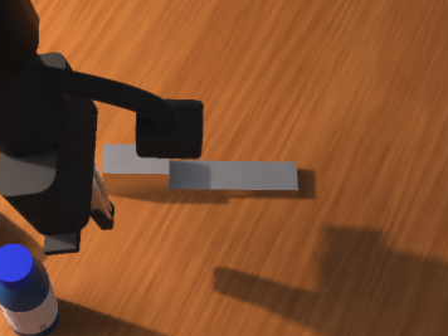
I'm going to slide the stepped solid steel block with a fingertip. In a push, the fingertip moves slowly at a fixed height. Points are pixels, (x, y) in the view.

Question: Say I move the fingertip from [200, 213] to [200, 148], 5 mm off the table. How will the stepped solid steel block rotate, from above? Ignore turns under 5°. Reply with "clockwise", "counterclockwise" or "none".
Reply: counterclockwise
